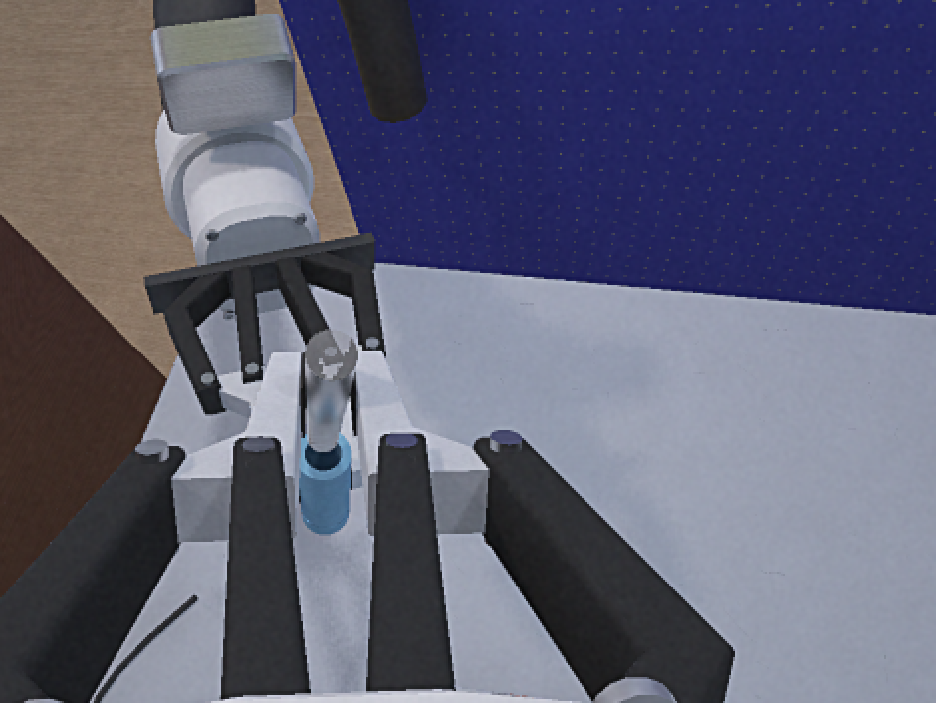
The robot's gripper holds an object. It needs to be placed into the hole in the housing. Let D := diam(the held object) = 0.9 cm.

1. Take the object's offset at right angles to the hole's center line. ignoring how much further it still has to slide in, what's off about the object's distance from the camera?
it's too far

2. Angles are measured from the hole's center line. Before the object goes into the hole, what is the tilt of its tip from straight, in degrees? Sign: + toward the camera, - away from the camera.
-17°
